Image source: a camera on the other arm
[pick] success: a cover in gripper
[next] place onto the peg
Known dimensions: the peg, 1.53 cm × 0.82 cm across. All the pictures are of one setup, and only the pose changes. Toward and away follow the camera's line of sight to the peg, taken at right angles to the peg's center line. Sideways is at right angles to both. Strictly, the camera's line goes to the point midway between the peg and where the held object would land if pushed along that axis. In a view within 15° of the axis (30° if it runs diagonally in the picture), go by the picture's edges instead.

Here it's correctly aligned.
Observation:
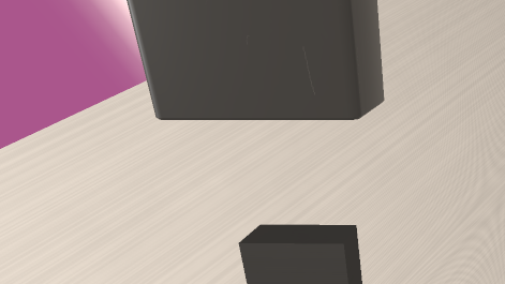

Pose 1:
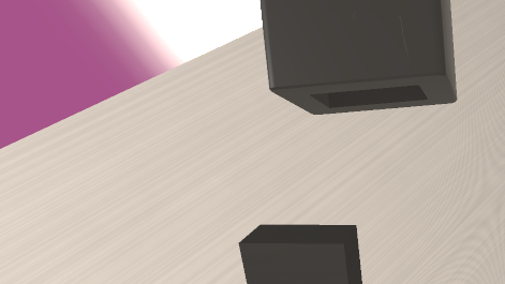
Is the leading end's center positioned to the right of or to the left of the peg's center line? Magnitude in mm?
12.9 mm right
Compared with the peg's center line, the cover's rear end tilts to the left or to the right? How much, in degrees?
1 degree right
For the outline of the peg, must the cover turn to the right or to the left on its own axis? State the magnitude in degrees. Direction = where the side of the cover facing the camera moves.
1 degree right
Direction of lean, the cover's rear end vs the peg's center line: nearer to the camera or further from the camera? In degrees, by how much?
19 degrees further
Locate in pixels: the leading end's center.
(371, 97)
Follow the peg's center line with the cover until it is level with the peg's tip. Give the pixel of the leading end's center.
(380, 209)
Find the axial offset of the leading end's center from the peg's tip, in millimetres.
18.1

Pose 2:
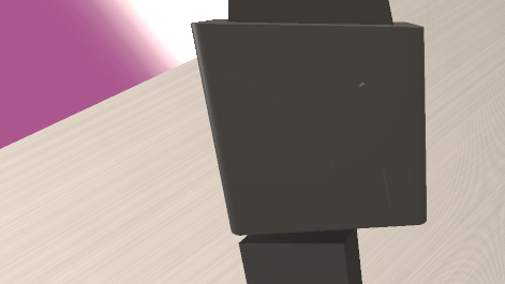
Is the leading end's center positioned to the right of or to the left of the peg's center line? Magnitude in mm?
5.1 mm right
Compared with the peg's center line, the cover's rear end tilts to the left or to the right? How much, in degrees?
1 degree right
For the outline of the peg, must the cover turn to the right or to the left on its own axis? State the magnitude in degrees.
15 degrees left
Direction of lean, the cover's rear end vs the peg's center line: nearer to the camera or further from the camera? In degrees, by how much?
2 degrees nearer
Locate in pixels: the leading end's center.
(332, 208)
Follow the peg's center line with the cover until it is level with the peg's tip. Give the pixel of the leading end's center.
(335, 234)
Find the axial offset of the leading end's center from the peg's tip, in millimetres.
4.1

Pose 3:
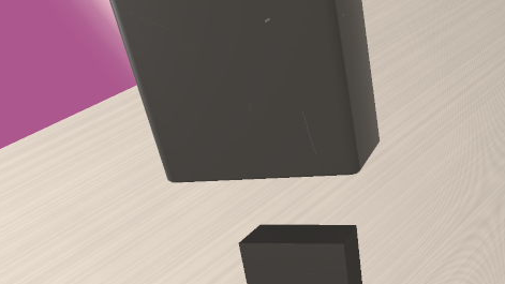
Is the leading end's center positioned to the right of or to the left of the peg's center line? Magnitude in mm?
0.7 mm left
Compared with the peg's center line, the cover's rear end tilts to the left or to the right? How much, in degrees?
3 degrees left
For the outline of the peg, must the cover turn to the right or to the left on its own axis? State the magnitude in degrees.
1 degree left
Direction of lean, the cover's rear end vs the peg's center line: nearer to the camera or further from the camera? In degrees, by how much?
2 degrees nearer
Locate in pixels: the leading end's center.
(283, 160)
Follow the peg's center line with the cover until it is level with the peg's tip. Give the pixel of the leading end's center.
(294, 231)
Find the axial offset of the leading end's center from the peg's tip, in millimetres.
10.7

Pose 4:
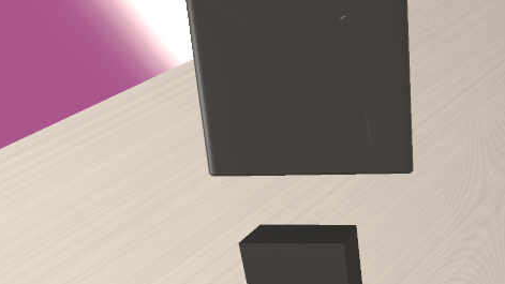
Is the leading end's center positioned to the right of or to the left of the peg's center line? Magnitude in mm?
4.3 mm right
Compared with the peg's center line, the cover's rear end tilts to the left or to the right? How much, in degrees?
3 degrees right
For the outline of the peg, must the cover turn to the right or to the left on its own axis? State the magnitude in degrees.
9 degrees left
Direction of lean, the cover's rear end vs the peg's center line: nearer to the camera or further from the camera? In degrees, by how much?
10 degrees further
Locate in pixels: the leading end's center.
(322, 170)
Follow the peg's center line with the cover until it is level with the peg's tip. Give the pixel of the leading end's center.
(330, 234)
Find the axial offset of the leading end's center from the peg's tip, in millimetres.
9.6

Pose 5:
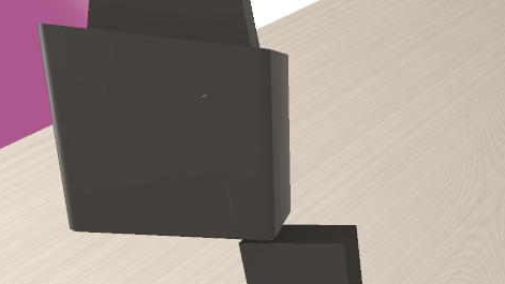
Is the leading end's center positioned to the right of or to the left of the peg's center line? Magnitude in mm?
14.1 mm left
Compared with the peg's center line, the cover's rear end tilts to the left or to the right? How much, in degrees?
8 degrees right
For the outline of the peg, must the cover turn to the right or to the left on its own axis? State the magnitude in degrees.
11 degrees left
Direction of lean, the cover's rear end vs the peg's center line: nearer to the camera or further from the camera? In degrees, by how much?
3 degrees further
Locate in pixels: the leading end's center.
(194, 220)
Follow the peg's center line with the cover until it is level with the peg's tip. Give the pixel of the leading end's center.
(197, 234)
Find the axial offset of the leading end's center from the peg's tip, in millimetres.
2.3

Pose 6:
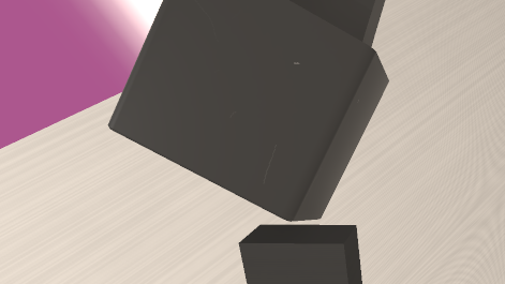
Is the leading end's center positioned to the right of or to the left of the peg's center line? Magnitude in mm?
8.7 mm left
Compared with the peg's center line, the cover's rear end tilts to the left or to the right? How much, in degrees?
33 degrees right
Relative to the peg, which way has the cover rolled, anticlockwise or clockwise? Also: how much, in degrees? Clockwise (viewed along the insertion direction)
0 degrees
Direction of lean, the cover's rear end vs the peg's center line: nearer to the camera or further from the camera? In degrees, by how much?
6 degrees further
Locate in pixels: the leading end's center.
(226, 179)
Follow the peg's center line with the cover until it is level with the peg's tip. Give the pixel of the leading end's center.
(238, 234)
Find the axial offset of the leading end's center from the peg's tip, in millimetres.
8.4

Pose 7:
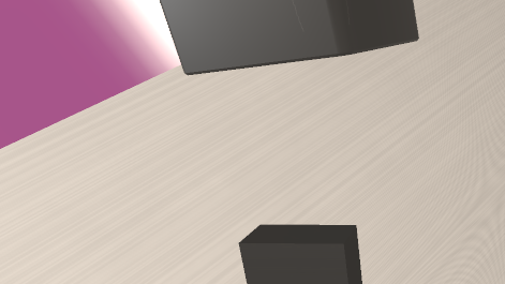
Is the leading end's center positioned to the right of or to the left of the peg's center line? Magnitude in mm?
4.0 mm right
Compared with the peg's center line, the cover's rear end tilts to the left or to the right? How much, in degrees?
7 degrees left
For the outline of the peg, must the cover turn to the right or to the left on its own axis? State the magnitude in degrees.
20 degrees right
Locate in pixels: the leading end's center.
(305, 57)
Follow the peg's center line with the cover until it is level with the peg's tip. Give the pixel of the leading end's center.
(328, 233)
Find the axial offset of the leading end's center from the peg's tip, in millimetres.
24.3
